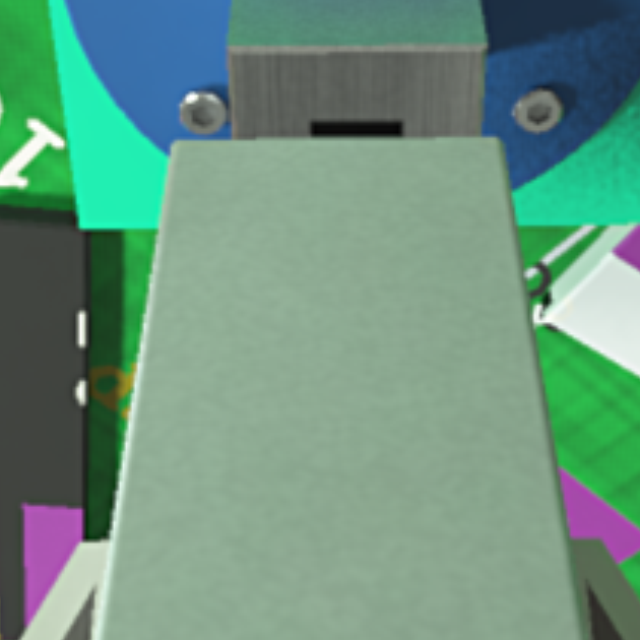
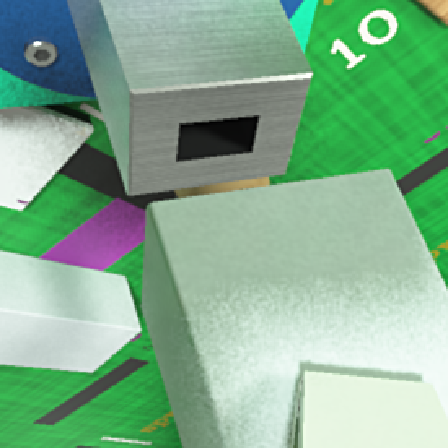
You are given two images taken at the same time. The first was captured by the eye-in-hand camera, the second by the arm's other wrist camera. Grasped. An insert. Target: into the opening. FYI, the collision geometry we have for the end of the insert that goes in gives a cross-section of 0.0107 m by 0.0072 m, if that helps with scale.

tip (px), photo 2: (243, 196)
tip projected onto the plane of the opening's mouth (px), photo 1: (337, 179)
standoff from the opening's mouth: 11 mm
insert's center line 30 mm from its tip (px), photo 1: (340, 536)
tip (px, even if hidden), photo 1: (338, 257)
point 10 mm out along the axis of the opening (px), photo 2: (239, 196)
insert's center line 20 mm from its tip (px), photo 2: (294, 328)
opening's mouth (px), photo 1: (356, 179)
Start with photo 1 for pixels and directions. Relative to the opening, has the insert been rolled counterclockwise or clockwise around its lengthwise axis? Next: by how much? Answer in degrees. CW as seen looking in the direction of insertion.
0°
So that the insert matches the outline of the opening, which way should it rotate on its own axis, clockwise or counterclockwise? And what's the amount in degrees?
0°
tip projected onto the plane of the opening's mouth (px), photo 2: (218, 130)
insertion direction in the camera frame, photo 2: [-0.34, -0.85, 0.40]
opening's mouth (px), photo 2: (217, 138)
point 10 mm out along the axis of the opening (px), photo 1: (358, 248)
